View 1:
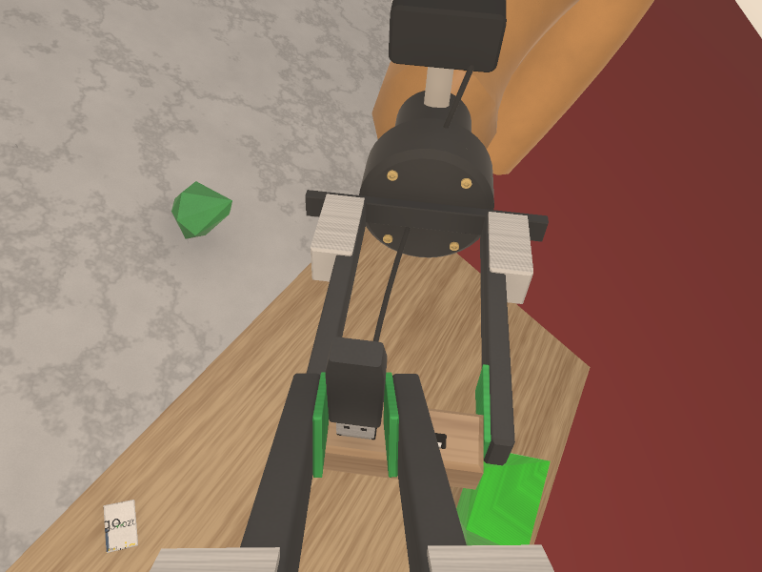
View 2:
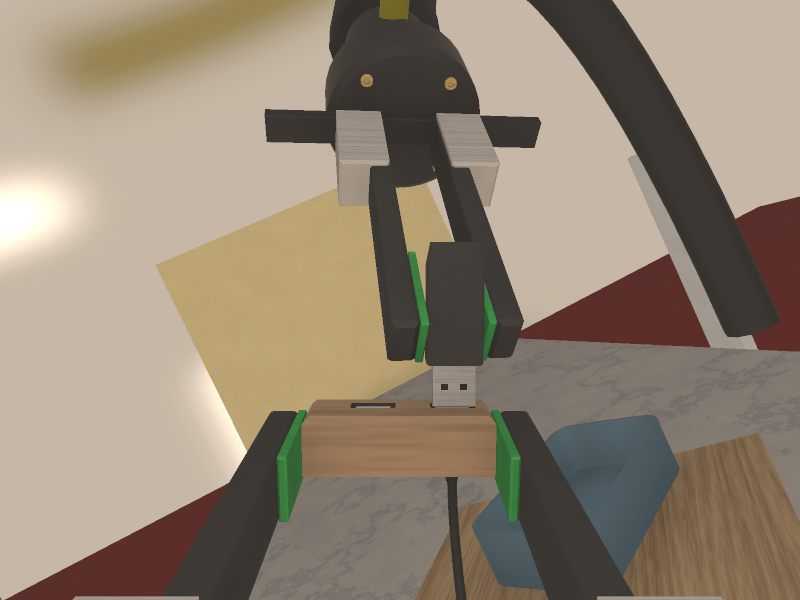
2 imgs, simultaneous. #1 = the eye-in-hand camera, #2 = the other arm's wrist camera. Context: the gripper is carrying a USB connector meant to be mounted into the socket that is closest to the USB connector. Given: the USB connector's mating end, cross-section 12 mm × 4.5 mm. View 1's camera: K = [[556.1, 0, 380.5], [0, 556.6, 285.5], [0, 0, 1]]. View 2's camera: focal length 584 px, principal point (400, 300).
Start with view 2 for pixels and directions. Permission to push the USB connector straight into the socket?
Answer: Yes. It's lined up and straight, so guide it straight in.

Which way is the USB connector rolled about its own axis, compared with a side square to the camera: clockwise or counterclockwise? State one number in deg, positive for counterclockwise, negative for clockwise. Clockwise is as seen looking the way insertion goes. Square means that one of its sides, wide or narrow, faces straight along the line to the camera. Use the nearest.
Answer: 5

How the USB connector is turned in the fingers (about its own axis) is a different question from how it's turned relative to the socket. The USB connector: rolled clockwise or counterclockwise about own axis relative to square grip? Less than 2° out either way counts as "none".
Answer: clockwise

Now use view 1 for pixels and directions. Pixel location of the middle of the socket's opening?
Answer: (356, 430)

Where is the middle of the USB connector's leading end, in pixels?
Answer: (356, 429)

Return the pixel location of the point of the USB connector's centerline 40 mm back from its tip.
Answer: (356, 363)

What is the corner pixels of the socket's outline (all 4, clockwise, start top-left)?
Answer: (338, 420), (377, 425), (375, 440), (336, 435)

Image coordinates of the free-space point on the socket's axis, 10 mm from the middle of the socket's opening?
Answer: (357, 415)

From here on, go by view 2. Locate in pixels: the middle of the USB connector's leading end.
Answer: (453, 404)

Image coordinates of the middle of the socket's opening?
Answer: (452, 405)

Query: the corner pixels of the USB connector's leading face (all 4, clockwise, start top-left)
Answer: (431, 402), (473, 402), (475, 407), (432, 407)

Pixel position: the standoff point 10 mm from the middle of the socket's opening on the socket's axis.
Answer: (452, 370)

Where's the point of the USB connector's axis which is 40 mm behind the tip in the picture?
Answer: (454, 262)

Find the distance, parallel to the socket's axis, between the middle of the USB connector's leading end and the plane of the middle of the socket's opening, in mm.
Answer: 0.2 mm

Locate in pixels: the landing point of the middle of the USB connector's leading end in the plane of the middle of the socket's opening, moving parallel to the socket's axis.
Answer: (453, 405)

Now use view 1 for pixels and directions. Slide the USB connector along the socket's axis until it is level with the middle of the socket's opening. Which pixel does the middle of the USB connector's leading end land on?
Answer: (356, 430)

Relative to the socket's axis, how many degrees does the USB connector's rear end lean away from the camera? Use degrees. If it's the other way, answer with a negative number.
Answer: 0
